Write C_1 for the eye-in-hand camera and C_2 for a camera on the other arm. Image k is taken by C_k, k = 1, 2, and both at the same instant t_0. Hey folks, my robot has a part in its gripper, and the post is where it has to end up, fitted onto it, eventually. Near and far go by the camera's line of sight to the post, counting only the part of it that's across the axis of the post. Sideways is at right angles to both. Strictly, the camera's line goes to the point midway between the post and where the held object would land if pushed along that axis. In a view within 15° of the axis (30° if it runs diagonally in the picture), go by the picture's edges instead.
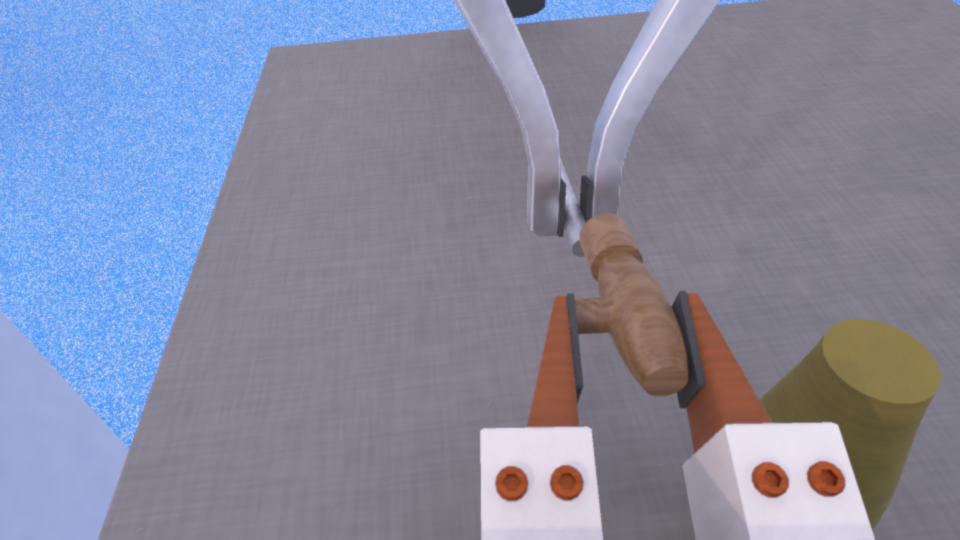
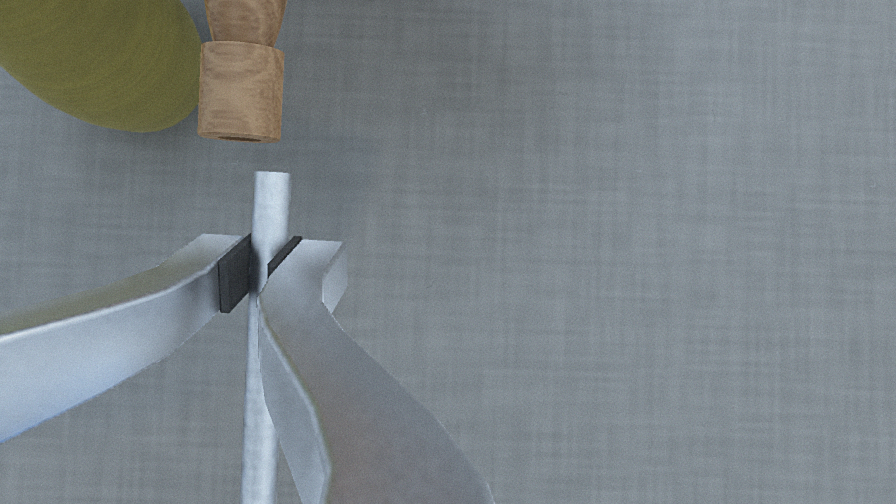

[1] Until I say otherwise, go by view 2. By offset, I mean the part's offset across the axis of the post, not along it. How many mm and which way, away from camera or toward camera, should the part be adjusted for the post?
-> 6 mm away from the camera.

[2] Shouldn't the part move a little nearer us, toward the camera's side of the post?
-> No

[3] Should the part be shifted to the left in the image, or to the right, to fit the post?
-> It should be shifted to the right.
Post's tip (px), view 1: [583, 247]
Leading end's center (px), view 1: [603, 233]
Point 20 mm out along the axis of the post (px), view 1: [602, 301]
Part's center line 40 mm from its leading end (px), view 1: [656, 360]
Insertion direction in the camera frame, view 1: [-0.08, -0.62, 0.78]
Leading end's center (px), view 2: [239, 139]
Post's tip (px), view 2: [273, 172]
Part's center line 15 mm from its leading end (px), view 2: [244, 30]
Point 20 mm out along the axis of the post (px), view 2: [279, 37]
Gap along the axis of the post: 4 mm
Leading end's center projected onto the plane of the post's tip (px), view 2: [238, 168]
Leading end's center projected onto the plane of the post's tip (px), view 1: [599, 223]

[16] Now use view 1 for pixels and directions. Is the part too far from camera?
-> No
